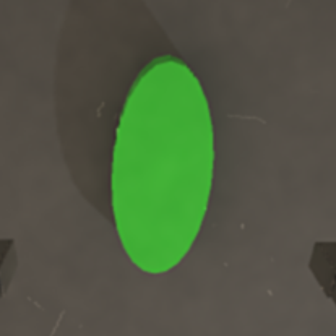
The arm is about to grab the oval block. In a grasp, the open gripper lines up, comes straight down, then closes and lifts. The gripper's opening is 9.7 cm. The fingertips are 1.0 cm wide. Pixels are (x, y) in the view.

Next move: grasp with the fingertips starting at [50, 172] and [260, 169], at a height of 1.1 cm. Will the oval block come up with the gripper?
Yes.
